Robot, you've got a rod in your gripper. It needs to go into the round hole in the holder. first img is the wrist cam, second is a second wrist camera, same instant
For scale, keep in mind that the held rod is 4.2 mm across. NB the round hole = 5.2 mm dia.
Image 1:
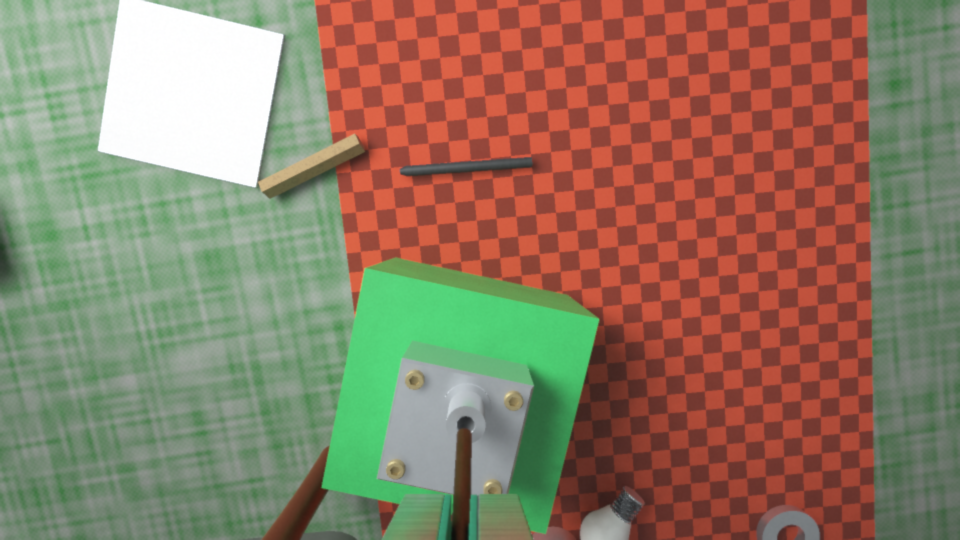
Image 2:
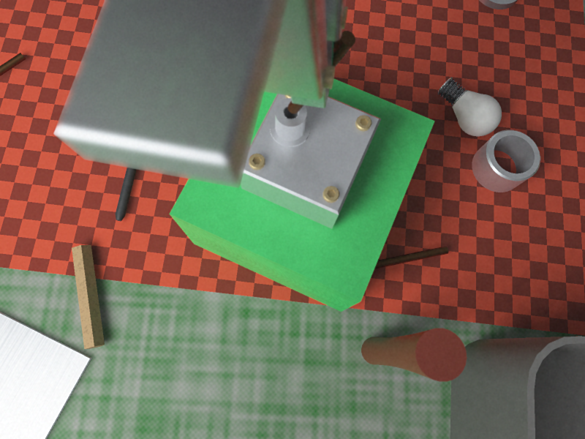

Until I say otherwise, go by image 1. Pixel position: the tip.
[464, 434]
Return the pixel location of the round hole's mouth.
[465, 425]
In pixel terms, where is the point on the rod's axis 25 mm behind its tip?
[461, 515]
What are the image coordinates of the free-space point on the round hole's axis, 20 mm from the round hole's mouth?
[463, 462]
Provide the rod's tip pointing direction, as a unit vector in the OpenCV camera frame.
[-0.01, -0.38, 0.92]
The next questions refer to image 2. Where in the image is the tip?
[293, 108]
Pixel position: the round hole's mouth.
[291, 112]
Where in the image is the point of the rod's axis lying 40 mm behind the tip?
[341, 46]
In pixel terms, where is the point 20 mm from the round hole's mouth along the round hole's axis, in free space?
[292, 81]
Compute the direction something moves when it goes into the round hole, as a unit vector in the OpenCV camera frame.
[-0.04, 0.26, 0.96]
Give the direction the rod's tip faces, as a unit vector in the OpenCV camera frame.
[-0.33, 0.19, 0.93]
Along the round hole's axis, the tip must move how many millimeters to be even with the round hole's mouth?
4 mm
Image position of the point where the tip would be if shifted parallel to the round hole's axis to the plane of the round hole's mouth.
[293, 113]
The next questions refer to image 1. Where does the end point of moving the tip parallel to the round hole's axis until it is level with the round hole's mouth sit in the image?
[464, 428]
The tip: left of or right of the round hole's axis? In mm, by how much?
0 mm
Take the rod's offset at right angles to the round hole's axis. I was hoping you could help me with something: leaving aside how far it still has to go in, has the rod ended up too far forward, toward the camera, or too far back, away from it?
back
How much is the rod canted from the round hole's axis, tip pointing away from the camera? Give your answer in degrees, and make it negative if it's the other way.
-17
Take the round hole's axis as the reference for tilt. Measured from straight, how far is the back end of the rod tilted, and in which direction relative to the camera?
17°, away from the camera
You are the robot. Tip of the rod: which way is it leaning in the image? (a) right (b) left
b
